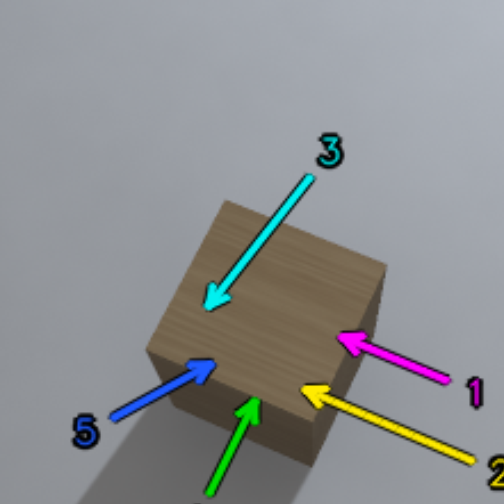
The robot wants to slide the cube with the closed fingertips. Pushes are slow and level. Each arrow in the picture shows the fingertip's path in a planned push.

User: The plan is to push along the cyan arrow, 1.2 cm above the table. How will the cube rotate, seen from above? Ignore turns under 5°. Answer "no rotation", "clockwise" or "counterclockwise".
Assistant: counterclockwise

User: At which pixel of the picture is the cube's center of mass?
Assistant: (271, 341)

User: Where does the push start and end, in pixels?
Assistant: From (309, 177) to (208, 305)
